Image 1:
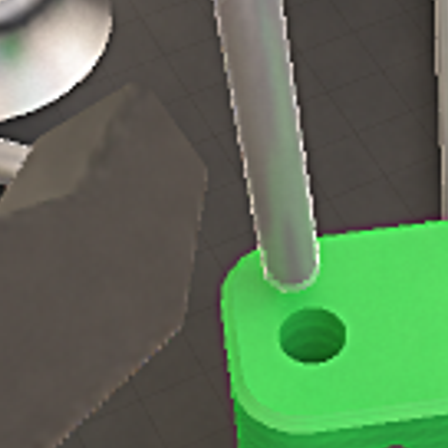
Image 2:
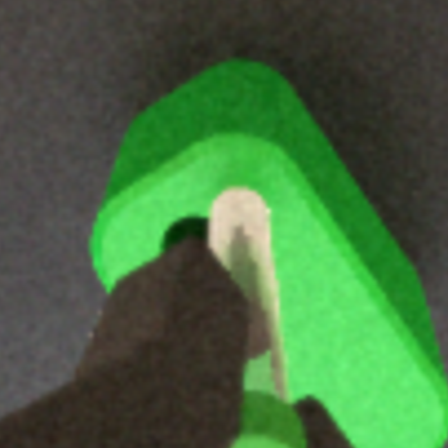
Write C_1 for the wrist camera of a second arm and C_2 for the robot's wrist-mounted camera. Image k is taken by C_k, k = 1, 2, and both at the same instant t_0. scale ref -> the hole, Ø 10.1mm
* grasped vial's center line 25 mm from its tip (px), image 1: x=273, y=156
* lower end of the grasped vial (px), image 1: x=292, y=271
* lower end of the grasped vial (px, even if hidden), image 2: x=239, y=214
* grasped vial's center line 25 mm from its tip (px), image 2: x=240, y=261
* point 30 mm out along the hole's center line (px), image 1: x=304, y=208
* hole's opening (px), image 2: x=194, y=247
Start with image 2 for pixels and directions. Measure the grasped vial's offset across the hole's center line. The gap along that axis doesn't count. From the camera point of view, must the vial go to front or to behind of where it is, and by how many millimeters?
To behind, 7.1 mm
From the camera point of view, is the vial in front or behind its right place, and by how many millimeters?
In front, 7.1 mm
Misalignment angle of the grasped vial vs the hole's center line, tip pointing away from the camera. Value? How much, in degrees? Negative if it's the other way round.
5
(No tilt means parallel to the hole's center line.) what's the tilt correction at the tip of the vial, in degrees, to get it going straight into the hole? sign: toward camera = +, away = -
+5°
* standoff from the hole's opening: 3.8 mm
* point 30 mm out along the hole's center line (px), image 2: x=183, y=326
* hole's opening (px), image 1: x=312, y=335
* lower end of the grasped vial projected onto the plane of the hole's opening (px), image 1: x=293, y=286
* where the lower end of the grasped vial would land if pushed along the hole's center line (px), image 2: x=239, y=206
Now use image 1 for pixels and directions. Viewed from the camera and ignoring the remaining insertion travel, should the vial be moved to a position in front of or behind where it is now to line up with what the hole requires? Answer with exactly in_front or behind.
in_front
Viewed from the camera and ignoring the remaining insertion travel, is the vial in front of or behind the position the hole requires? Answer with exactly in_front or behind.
behind
